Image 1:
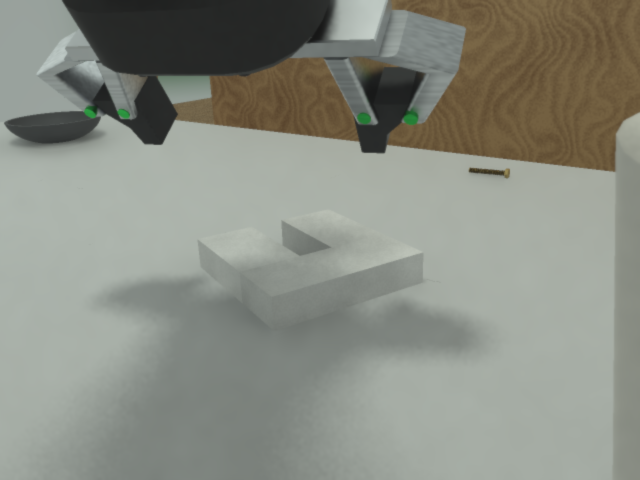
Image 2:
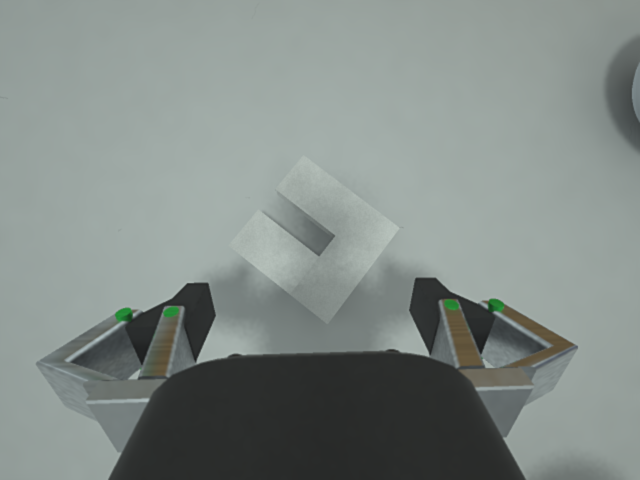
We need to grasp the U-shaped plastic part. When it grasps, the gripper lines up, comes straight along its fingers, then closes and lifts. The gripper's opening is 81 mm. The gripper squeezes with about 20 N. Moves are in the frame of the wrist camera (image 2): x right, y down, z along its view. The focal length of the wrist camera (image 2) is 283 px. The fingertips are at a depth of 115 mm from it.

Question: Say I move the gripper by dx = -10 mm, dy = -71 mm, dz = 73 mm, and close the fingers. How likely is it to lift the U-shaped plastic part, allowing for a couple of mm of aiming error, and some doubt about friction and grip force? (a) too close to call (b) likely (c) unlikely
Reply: c

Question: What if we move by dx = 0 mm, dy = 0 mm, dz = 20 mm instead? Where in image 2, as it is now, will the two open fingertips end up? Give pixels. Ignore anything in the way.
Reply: (228, 291) and (398, 287)

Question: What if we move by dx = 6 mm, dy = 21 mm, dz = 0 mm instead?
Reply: (228, 353) and (427, 347)

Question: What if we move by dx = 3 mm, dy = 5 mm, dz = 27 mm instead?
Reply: (238, 297) and (399, 293)

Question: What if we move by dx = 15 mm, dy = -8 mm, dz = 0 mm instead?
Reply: (248, 279) and (447, 275)

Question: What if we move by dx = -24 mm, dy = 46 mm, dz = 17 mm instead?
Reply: (174, 392) and (348, 386)

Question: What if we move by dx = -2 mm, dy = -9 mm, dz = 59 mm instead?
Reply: (245, 265) and (377, 262)
